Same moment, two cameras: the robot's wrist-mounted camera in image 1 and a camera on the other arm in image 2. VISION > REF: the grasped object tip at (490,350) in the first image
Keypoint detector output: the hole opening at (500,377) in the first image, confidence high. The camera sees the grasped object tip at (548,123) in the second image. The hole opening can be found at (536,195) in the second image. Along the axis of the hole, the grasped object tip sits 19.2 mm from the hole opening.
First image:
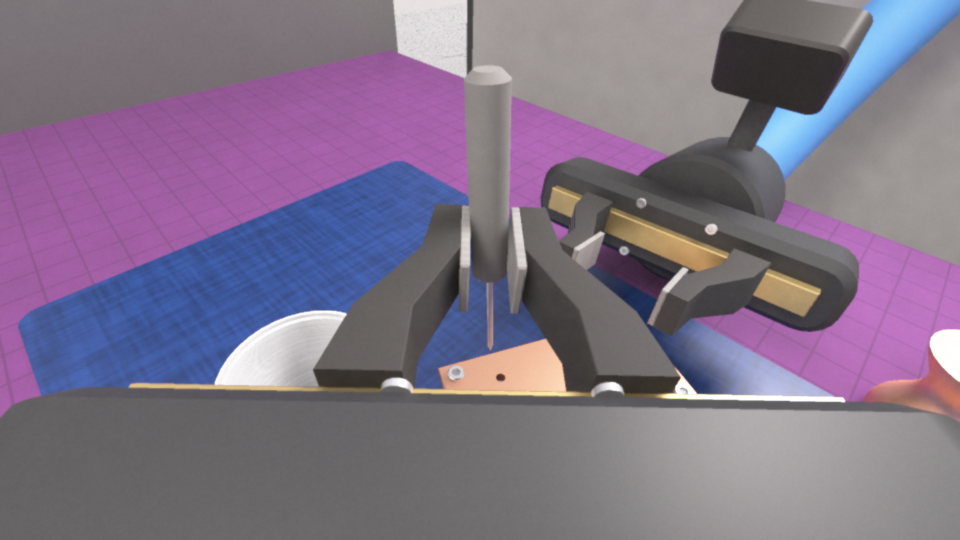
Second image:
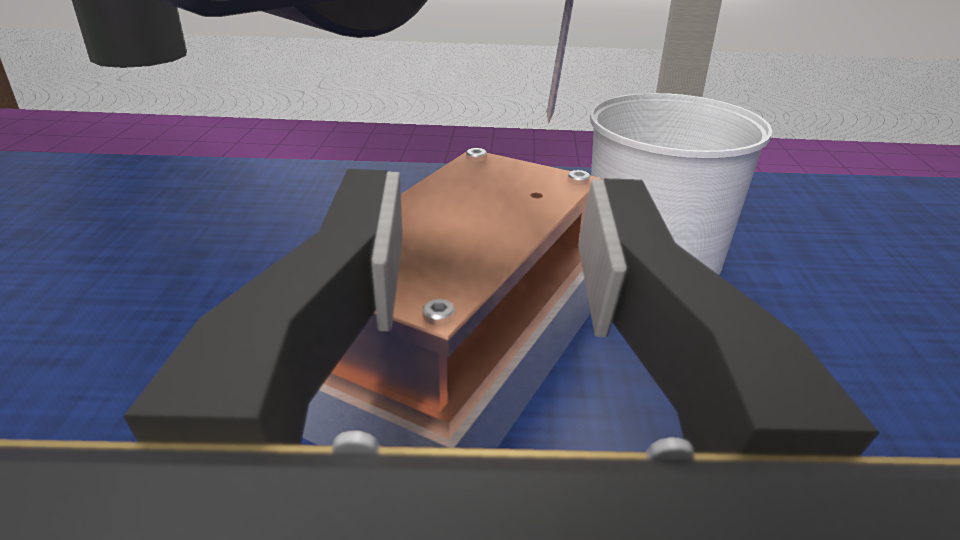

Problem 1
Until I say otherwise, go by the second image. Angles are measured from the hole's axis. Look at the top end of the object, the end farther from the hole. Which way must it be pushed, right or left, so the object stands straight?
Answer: Left
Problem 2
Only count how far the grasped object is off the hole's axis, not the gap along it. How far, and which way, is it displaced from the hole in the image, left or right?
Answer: 1.8 mm right
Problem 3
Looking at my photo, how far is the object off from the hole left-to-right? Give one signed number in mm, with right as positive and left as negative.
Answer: +1.8 mm
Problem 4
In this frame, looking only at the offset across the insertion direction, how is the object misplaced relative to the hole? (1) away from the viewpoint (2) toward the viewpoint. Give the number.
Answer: 1
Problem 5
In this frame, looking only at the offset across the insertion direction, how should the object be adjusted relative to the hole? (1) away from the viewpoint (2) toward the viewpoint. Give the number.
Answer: 2
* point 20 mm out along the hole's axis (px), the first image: (504,344)
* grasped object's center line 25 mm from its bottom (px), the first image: (489,295)
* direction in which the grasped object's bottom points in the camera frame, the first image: [0.02, 0.79, 0.61]
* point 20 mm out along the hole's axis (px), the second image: (541,125)
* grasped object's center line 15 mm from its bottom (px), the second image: (558,67)
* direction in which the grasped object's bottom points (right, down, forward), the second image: [-0.11, 0.83, 0.55]
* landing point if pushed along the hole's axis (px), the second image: (543,188)
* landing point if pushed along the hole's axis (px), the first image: (488,381)
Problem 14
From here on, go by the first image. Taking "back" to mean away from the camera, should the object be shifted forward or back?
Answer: back
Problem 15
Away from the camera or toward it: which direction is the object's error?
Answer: Toward the camera.
